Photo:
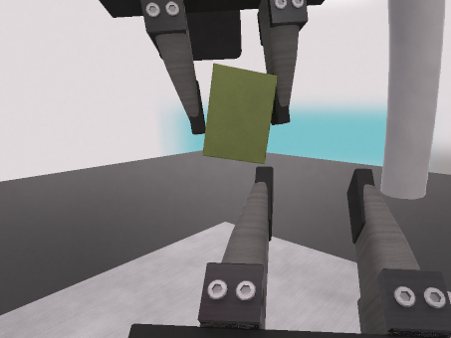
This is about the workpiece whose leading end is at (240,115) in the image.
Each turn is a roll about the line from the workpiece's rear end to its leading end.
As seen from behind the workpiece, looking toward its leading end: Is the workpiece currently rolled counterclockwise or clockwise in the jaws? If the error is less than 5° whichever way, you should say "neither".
Counterclockwise

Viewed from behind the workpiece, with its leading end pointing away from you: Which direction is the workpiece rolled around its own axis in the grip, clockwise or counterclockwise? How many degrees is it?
Counterclockwise, 16°
